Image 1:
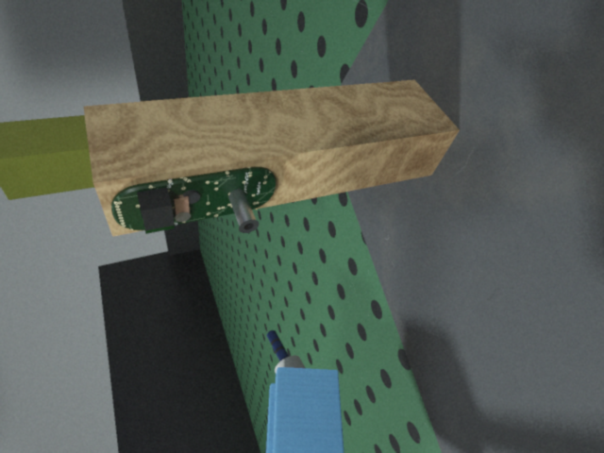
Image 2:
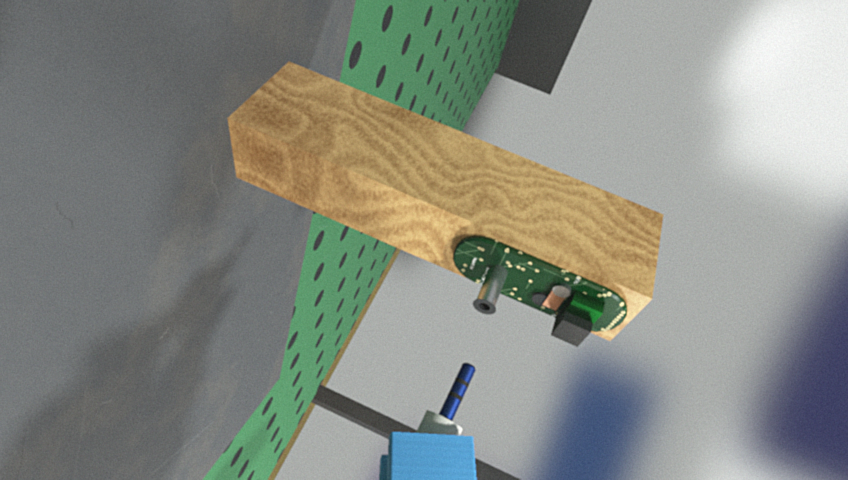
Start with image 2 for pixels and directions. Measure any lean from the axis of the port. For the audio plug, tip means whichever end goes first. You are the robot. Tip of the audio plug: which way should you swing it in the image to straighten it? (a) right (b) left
b
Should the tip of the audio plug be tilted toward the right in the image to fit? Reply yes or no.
no
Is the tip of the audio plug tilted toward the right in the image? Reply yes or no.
yes
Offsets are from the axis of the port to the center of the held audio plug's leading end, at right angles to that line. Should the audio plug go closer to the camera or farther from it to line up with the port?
Farther
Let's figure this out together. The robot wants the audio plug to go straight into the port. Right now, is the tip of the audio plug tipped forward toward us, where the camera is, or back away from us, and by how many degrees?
Forward toward us, 16 degrees.
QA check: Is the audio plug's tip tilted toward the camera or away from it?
The tip is tilted 16° toward the camera.
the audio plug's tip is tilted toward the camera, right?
yes
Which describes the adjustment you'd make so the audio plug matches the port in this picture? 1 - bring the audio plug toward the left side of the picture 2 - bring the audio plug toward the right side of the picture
1
